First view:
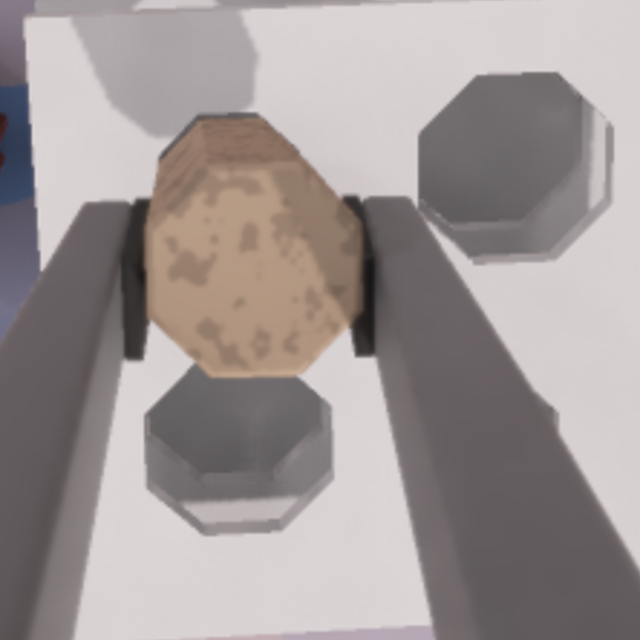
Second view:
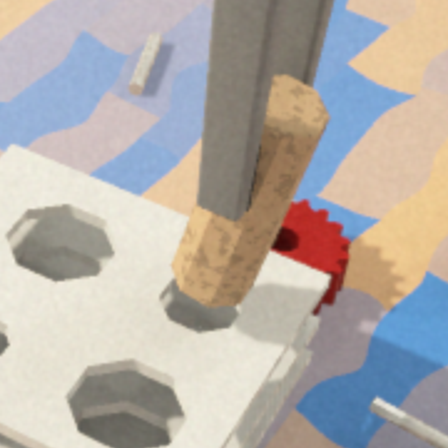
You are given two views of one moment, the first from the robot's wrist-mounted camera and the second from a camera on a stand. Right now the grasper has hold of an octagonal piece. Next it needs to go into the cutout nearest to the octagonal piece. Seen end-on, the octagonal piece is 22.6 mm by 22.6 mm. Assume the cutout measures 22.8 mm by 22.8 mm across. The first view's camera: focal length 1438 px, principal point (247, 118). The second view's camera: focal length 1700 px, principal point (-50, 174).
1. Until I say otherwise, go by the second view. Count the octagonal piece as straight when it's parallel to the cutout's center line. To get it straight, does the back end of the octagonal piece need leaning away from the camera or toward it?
Away from the camera

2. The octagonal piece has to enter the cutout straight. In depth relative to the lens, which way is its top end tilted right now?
Toward the lens

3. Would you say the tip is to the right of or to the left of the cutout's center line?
Right

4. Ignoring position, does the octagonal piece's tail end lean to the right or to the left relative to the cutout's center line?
Right

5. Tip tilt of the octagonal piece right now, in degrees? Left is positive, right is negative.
+8.9°

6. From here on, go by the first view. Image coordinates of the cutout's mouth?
(229, 182)

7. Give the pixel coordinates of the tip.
(233, 191)

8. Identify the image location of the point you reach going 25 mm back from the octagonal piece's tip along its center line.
(239, 213)

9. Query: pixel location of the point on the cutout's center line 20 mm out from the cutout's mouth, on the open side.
(234, 219)

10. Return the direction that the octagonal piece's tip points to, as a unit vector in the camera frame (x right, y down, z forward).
[-0.04, -0.07, 1.00]

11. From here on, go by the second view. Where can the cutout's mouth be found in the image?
(200, 302)

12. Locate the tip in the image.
(211, 277)

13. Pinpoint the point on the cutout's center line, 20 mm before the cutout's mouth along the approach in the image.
(209, 253)

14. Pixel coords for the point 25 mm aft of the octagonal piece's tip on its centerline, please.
(235, 220)

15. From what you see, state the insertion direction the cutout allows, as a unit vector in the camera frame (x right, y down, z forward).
[-0.02, 0.74, 0.67]

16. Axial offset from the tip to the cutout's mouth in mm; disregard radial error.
11.6 mm

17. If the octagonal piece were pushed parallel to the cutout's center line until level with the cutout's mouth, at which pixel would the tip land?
(206, 305)

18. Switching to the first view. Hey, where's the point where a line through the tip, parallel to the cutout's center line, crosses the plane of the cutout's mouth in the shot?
(230, 171)
